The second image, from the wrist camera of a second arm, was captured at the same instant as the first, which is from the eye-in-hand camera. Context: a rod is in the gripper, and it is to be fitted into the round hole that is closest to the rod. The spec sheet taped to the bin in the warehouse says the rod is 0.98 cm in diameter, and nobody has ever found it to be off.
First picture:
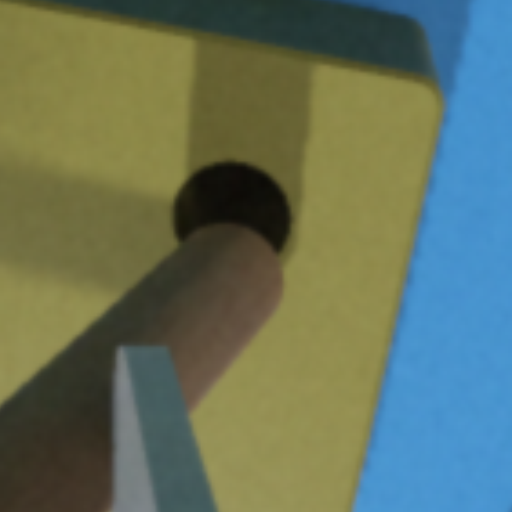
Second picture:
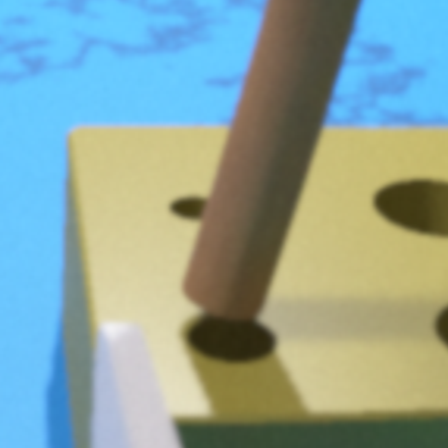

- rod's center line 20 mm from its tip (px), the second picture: (272, 138)
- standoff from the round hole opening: 2.8 mm
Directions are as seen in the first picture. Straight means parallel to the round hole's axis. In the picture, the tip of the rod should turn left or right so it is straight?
left
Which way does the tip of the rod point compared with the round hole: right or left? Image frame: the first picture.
Right
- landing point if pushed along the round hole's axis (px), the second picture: (220, 318)
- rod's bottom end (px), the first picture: (227, 278)
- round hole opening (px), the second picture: (232, 338)
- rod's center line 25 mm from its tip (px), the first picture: (141, 368)
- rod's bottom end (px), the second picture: (222, 296)
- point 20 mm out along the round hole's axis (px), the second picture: (247, 177)
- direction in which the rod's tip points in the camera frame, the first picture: [0.37, -0.16, 0.92]
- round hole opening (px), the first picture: (231, 218)
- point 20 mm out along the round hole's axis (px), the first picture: (218, 290)
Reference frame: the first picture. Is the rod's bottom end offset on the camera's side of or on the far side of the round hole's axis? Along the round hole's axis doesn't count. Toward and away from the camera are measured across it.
far side
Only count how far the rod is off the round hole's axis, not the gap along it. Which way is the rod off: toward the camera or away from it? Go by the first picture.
Away from the camera, 4.5 mm.
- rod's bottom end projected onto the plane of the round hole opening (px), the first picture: (229, 268)
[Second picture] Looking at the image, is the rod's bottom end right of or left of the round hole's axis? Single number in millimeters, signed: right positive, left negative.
-1.5
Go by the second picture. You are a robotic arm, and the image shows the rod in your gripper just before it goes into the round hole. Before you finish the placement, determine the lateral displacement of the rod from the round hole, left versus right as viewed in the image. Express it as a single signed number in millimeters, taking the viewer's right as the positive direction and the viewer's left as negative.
-1.5 mm
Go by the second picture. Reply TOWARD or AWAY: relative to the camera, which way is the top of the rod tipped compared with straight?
AWAY
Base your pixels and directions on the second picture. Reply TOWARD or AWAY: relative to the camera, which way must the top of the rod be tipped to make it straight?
TOWARD
